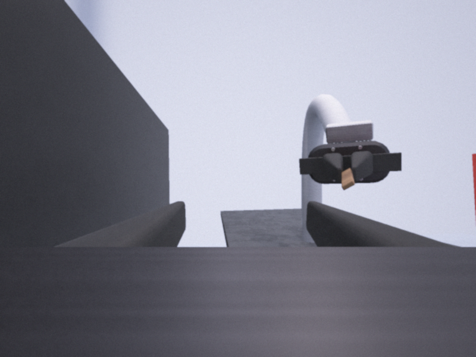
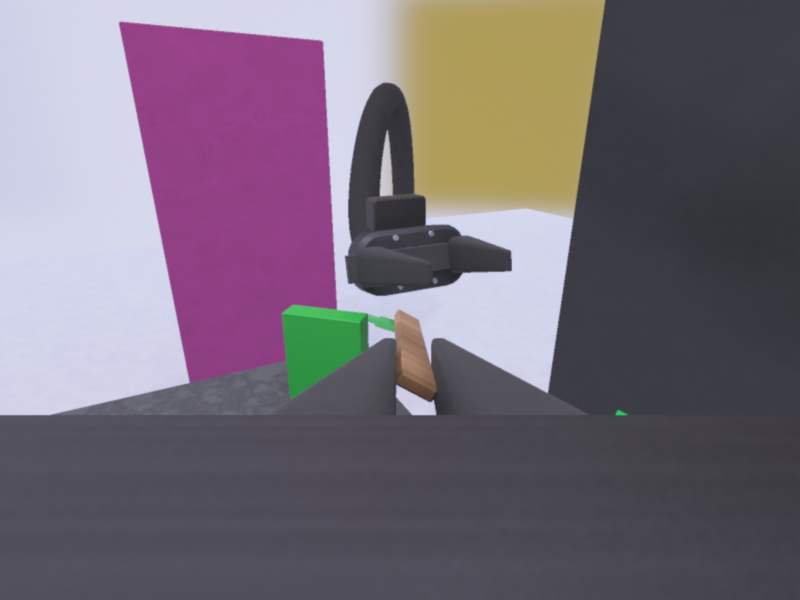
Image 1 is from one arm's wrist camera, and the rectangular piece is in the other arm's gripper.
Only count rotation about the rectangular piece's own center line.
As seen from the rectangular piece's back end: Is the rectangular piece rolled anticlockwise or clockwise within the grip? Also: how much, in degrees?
clockwise, 29°
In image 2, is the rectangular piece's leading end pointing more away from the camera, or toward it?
away
